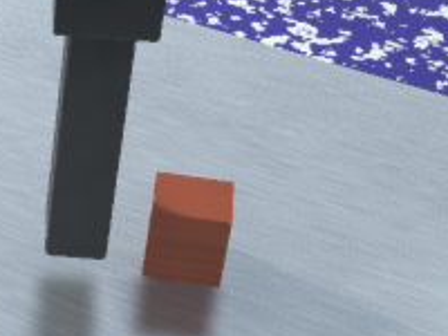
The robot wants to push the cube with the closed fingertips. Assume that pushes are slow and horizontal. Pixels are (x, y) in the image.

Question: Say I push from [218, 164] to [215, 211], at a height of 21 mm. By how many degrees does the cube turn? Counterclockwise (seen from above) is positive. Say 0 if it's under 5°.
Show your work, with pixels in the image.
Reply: In the image, it goes mostly down.
The center of mass is at [187, 228]. Projected to the push's height, it's at [191, 208].
The push's line passes right of the center of mass.
Pushing down, right of the center of mass, turns it clockwise.
Answer: -26
